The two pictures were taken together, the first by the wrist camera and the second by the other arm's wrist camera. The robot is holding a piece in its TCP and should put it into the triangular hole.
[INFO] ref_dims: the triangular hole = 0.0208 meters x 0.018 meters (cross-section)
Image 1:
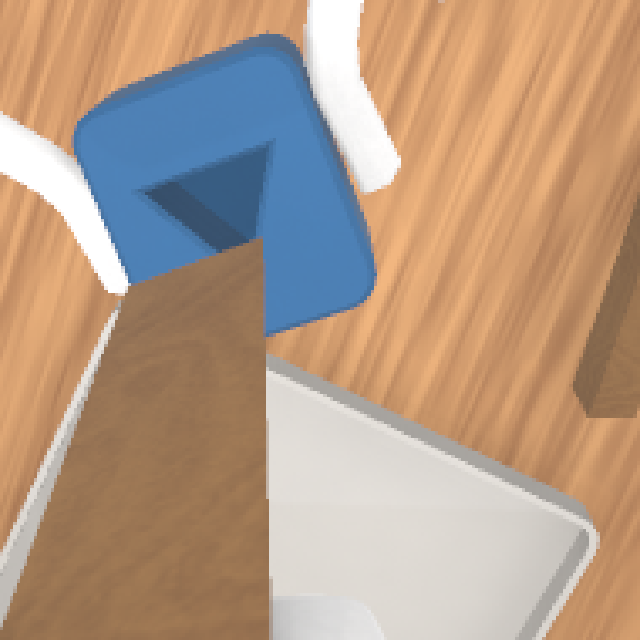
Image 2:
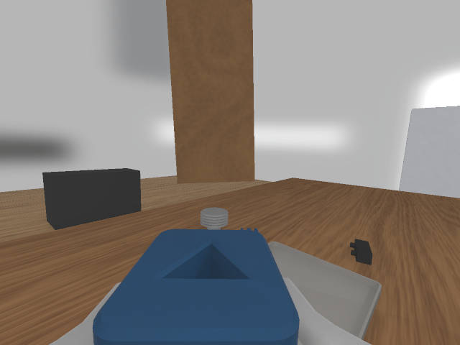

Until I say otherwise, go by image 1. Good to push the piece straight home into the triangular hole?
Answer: No. Tilt the piece's back end 3.1° to the left, pivoting on its tip. Shift the piece 2.7 mm to the left and 6.1 mm nearer to the camera. Then slide it straight in.
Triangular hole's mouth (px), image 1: [219, 207]
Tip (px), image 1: [210, 299]
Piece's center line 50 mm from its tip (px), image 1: [180, 531]
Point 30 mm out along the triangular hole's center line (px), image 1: [195, 277]
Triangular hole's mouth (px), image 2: [208, 261]
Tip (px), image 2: [217, 179]
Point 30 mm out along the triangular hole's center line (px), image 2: [209, 143]
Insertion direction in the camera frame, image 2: [-0.03, 0.99, 0.14]
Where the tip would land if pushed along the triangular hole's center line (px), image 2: [215, 249]
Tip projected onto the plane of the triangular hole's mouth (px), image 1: [224, 248]
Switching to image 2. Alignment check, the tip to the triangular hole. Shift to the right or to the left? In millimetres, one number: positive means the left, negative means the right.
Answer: 2.0
